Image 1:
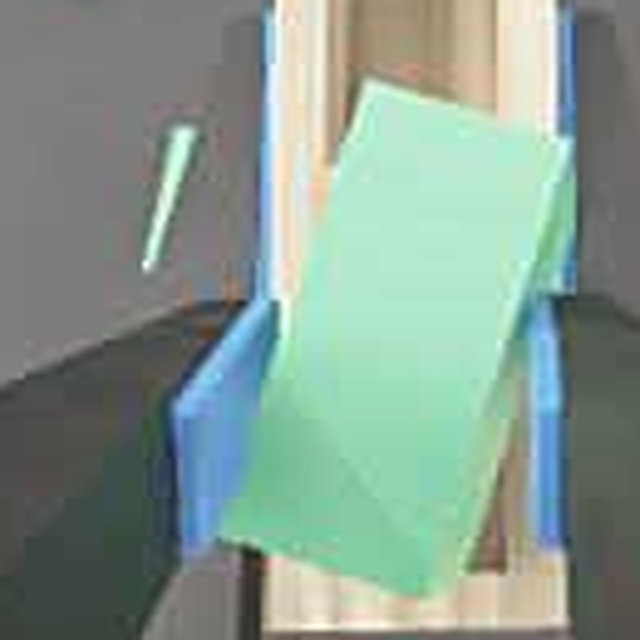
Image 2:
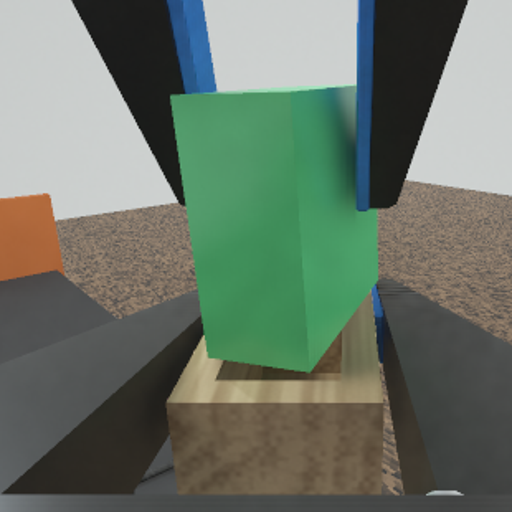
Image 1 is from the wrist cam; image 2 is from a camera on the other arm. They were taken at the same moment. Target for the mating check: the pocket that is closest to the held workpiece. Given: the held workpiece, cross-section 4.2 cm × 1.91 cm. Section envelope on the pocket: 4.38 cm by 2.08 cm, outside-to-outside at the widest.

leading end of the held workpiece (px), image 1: (438, 378)
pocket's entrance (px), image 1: (413, 380)
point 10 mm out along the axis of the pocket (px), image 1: (407, 372)
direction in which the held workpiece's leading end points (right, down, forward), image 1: [0.05, 0.16, 0.99]
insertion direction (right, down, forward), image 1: [0.01, 0.16, 0.99]
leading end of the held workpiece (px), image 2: (305, 313)
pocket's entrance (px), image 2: (291, 322)
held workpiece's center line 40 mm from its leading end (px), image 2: (291, 107)
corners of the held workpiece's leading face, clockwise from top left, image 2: (207, 357), (302, 273), (378, 280), (310, 372)
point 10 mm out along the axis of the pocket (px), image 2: (289, 276)
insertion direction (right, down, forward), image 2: [0.00, 0.94, 0.33]
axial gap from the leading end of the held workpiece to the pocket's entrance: 2.1 mm
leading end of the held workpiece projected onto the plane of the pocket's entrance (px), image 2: (305, 322)
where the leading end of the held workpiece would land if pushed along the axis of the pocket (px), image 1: (439, 380)

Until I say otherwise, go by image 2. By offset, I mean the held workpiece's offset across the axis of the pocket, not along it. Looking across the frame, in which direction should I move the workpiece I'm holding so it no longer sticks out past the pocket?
To the left.

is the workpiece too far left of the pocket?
no

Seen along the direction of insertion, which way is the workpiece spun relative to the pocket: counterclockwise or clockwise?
It's spun clockwise.

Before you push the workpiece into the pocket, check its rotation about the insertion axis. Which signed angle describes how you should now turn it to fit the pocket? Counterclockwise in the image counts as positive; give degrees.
+18.4°

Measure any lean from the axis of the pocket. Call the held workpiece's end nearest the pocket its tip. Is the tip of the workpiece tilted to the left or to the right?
The tip is tilted to the right.

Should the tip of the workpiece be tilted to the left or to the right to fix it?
The tip should be tilted to the left.

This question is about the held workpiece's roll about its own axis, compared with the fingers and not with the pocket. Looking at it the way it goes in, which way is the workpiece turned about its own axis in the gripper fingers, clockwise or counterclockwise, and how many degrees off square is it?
18.4° clockwise

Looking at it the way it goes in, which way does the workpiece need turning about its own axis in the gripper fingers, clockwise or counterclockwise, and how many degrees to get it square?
18.4° counterclockwise

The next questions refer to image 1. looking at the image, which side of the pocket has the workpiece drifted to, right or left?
right

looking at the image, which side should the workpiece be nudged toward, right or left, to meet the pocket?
left
